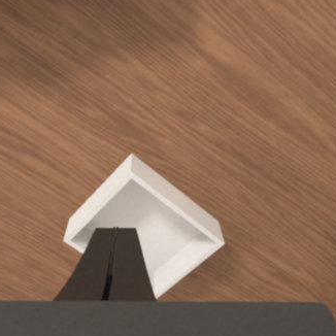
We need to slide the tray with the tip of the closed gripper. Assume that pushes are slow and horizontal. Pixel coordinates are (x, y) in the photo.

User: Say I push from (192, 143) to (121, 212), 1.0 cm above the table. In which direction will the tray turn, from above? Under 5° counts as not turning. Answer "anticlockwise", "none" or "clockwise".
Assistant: anticlockwise
